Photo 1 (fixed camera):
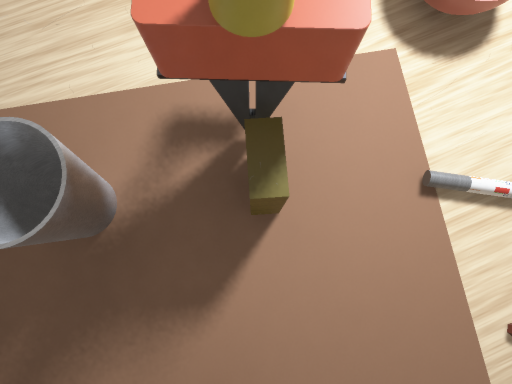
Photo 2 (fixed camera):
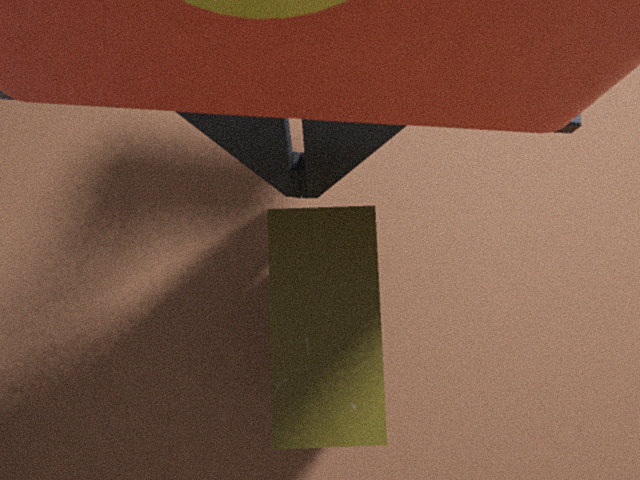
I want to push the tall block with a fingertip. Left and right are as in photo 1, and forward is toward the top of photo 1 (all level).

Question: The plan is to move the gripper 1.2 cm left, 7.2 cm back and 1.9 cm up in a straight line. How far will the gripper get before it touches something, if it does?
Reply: About 1.9 cm
